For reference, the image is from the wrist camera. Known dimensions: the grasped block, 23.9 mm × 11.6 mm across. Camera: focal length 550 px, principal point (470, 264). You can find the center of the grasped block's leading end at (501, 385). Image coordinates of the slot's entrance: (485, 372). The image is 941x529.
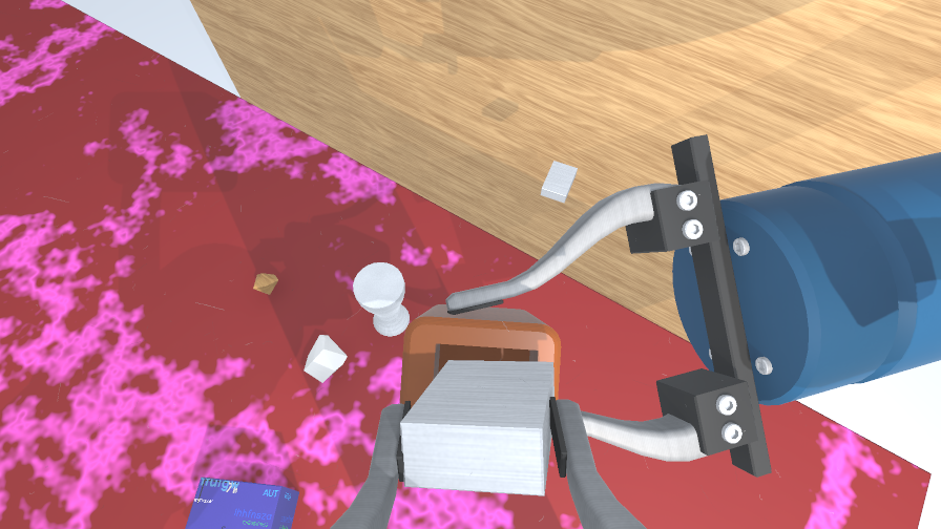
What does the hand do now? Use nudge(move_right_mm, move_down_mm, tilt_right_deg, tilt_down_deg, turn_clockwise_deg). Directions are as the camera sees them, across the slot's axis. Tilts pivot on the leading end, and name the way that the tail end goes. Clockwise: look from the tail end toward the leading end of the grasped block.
nudge(-3.5, -1.8, 11, -9, 5)
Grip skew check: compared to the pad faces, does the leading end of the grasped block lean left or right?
right
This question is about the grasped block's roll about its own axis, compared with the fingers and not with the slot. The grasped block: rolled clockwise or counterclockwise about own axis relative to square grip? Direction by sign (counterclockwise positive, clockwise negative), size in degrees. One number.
1
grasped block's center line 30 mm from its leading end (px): (476, 445)
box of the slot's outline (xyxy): [432, 343, 538, 401]
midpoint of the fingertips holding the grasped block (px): (480, 409)
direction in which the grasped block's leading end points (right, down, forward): [0.20, -0.14, 0.97]
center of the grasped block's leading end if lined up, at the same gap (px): (485, 377)
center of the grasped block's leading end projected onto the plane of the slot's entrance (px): (500, 380)
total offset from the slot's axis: 0.4 cm
